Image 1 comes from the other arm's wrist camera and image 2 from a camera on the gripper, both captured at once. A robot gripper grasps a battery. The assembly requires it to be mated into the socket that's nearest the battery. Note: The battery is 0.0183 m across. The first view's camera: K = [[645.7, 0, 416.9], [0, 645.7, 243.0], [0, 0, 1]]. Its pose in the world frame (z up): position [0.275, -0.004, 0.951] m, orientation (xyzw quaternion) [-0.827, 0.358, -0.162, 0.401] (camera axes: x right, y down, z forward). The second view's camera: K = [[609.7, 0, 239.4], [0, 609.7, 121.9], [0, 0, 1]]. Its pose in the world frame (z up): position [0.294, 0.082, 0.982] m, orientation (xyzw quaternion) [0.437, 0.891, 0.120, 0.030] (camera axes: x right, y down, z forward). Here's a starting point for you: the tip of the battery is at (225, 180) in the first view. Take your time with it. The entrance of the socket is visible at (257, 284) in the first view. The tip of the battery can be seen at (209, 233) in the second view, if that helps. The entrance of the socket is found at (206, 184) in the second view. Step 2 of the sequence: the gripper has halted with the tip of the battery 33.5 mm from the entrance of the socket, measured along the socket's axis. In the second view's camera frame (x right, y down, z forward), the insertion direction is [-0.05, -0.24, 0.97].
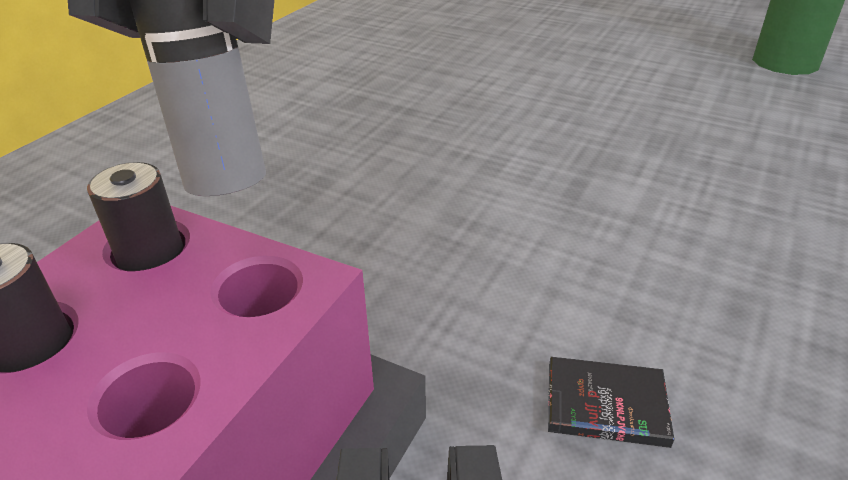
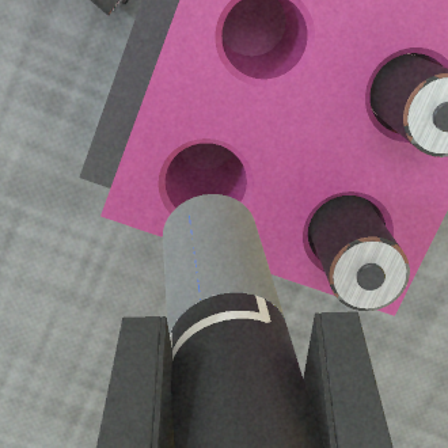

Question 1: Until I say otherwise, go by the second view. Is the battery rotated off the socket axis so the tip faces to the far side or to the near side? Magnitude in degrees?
Near side, 10°
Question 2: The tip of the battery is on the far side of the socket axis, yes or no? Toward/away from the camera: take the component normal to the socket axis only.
No
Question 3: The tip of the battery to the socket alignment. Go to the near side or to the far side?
Far side
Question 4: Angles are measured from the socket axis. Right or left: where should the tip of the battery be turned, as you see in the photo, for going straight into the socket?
right
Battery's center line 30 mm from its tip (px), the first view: (191, 45)
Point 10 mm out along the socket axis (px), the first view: (250, 255)
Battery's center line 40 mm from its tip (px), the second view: (239, 400)
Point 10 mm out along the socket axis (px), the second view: (206, 198)
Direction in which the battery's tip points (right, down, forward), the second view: [-0.15, -0.40, 0.90]
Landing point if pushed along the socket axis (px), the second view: (209, 177)
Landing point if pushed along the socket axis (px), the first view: (252, 289)
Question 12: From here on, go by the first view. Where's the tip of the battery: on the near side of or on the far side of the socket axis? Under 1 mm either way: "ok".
Near side
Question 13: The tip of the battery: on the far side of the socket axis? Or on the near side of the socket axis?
Near side
